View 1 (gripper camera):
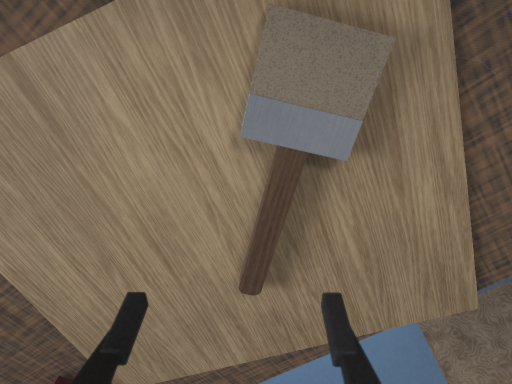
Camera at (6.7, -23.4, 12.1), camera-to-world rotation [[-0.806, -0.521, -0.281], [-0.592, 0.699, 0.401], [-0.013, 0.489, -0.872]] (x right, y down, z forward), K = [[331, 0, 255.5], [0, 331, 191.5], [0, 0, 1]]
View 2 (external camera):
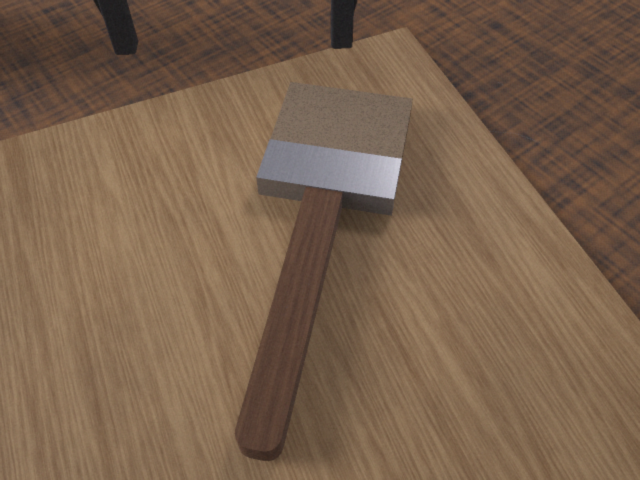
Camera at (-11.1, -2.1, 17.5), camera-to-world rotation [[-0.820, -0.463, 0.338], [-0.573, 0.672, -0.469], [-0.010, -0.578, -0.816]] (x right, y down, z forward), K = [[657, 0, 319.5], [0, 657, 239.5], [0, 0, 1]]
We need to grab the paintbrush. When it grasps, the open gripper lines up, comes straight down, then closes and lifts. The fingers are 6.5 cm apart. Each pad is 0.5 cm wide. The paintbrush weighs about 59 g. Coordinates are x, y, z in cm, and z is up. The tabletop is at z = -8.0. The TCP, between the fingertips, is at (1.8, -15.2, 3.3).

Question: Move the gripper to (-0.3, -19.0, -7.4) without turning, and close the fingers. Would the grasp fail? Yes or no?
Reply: No

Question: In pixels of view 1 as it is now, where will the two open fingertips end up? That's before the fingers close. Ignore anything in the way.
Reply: (256, 148) and (359, 147)

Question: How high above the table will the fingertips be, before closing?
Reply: 0.6 cm

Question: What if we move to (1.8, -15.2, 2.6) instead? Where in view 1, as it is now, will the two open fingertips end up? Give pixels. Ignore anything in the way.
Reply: (153, 284) and (318, 285)

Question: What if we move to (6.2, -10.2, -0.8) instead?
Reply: (47, 255) and (175, 255)

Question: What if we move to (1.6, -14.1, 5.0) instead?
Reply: (122, 357) and (311, 359)

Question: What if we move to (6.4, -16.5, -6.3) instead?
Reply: (135, 121) and (248, 121)

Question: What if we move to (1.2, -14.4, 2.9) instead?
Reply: (153, 306) and (316, 307)

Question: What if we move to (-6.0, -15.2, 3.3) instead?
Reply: (306, 374) and (454, 375)
